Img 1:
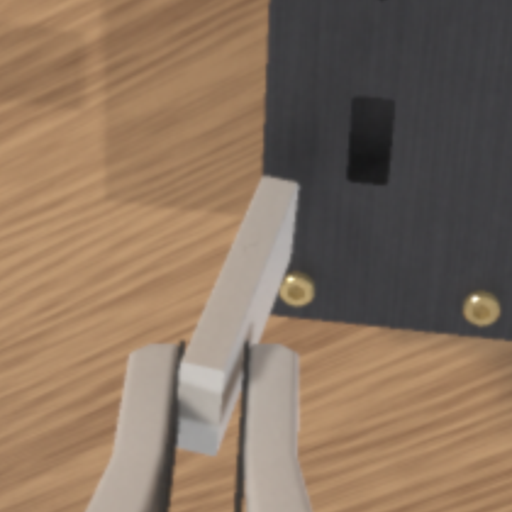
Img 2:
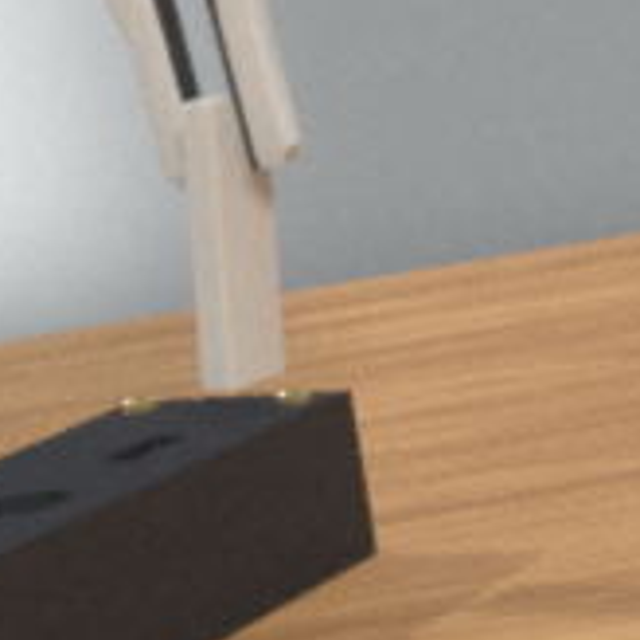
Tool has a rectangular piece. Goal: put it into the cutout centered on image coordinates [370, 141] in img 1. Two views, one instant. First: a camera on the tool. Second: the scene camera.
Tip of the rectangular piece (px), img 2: (244,379)
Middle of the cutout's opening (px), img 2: (142,448)
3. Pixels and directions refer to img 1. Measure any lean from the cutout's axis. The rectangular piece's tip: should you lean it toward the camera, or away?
away
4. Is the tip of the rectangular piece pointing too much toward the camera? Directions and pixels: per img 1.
Yes
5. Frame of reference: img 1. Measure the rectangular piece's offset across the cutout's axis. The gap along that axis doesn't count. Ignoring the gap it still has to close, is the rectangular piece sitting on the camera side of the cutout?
No
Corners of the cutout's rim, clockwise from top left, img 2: (96,462), (153,436), (188,435), (132,460)
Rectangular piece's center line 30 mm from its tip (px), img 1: (213,372)
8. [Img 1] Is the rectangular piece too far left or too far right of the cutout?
left
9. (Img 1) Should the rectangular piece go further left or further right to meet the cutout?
right
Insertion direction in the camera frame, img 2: [0.16, 0.97, 0.21]
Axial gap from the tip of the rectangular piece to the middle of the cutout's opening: 6.3 mm
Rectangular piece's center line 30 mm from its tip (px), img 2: (227,146)
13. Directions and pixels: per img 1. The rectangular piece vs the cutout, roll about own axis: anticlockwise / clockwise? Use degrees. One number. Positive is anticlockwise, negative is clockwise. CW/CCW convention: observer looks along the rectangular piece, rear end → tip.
-3
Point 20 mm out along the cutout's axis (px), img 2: (115,295)
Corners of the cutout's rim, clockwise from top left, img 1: (351,95), (396,99), (388,186), (345,181)
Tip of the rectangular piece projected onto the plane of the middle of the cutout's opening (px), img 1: (282,191)
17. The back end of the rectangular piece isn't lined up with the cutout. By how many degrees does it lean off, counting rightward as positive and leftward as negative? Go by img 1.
-6°
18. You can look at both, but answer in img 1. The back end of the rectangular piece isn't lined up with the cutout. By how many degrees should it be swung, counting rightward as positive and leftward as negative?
+6°
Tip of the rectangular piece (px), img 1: (276,218)
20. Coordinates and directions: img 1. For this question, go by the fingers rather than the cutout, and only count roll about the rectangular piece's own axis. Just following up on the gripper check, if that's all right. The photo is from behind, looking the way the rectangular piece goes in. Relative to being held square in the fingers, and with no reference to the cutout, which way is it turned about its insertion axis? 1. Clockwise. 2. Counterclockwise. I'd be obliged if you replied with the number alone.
1
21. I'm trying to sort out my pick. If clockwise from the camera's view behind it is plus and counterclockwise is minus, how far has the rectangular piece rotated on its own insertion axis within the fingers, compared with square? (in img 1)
6°
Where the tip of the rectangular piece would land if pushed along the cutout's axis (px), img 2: (252,427)
